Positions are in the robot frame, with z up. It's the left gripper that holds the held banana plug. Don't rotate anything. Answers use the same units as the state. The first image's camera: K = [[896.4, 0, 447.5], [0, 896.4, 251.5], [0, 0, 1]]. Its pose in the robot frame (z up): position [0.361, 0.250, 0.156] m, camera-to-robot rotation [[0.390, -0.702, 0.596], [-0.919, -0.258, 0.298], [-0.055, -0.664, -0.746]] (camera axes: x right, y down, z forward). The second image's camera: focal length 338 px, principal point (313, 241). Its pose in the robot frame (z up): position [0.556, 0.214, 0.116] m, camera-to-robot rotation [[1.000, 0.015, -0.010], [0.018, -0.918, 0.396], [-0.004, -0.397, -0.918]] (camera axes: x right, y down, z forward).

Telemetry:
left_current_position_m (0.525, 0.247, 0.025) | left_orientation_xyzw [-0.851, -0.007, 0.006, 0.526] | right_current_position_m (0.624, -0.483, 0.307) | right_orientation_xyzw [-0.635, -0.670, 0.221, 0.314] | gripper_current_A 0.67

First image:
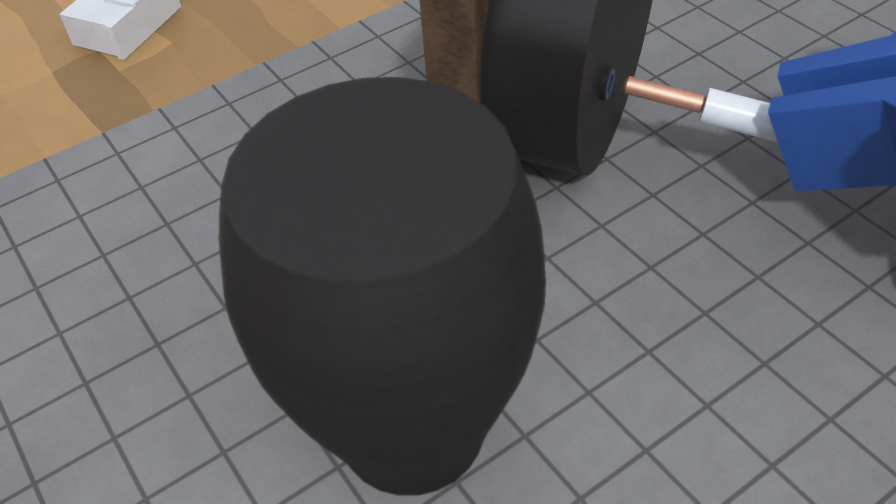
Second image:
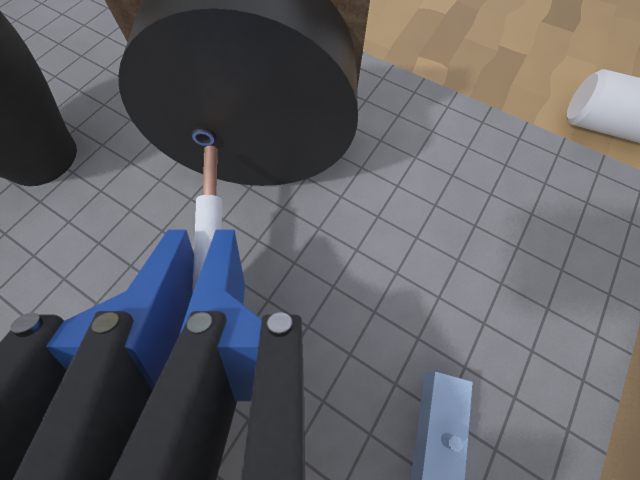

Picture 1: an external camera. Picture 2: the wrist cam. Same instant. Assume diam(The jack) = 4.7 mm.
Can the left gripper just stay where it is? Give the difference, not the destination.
(0.000, 0.000, 0.000)
